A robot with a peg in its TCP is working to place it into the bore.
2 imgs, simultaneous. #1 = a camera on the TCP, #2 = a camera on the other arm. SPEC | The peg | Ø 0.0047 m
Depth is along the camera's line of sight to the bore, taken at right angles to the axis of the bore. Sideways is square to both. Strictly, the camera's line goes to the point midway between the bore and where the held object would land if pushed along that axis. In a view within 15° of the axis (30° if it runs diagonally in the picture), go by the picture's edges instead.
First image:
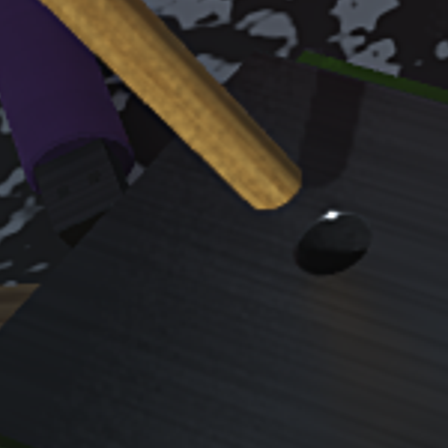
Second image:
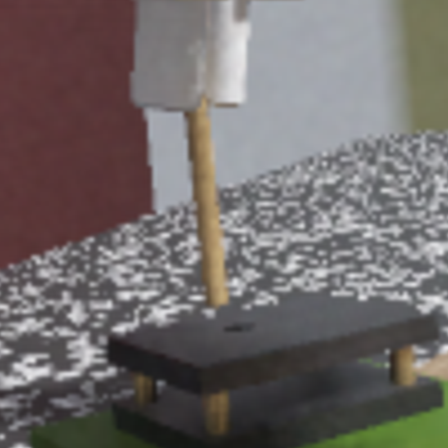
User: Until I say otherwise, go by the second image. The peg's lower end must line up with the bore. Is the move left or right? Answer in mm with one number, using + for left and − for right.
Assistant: -3.8

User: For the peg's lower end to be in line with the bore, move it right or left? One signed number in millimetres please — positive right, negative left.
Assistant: 3.8

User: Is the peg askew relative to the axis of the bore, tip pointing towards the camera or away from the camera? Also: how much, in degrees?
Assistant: 6° away

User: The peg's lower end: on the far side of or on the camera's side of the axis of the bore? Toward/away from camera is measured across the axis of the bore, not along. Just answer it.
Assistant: Camera's side

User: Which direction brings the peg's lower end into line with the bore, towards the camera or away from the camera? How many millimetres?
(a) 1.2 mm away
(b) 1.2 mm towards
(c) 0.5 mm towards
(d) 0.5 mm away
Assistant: a

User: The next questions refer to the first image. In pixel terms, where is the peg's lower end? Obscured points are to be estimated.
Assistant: (274, 185)

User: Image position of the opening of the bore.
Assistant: (333, 243)

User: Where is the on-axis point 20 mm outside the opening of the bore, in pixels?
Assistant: (227, 90)

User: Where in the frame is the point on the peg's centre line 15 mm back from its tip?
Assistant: (167, 76)

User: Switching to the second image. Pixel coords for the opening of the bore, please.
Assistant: (238, 327)

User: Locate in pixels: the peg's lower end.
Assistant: (216, 302)

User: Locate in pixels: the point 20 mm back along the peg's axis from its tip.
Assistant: (206, 204)

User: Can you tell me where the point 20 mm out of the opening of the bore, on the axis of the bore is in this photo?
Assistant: (228, 228)

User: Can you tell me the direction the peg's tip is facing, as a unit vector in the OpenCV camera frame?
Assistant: [0.09, 0.98, 0.20]

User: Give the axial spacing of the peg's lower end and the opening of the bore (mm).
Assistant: 5.6

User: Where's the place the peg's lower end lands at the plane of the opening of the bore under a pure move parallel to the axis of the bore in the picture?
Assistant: (219, 330)

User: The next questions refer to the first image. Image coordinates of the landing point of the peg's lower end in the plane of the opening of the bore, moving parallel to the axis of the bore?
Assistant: (301, 224)

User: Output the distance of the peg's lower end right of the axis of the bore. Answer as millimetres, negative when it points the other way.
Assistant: -1.2

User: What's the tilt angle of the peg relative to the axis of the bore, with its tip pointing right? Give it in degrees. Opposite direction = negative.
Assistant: 6

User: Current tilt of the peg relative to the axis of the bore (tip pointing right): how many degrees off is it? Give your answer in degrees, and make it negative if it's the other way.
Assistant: 6
